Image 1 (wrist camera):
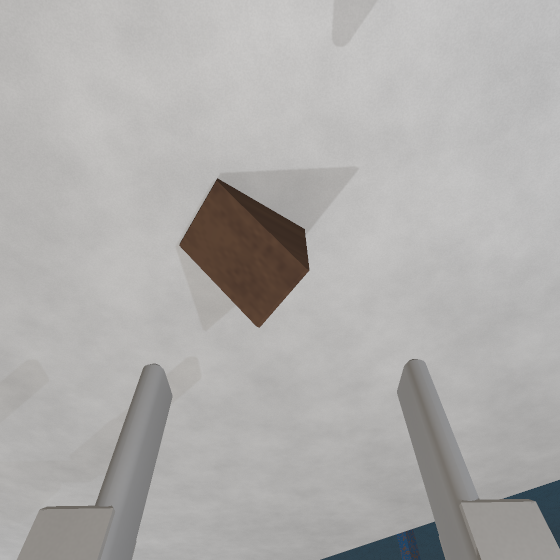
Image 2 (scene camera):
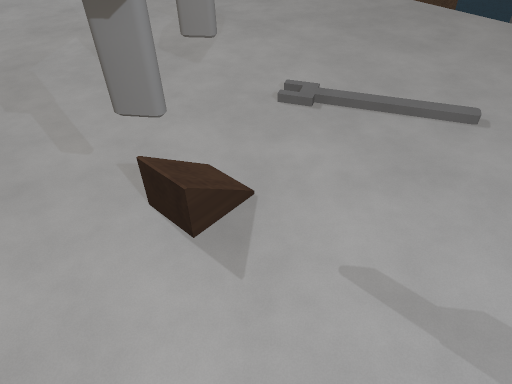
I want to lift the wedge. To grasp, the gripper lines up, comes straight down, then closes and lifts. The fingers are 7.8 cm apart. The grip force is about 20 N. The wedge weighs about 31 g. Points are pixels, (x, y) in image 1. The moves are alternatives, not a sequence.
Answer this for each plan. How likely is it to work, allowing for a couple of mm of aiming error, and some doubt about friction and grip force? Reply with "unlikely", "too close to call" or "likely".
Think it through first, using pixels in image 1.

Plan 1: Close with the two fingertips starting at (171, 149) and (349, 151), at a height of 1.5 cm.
Way in: clear.
Between the pads: nothing. They close 1.9 cm to the side of it.
Answer: unlikely

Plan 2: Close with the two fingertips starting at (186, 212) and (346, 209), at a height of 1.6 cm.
Way in: clear.
The fingers overlap it by 1.2 cm from their tips.
They meet a corner or a slope.
That's too steep for friction to hold.
Answer: unlikely
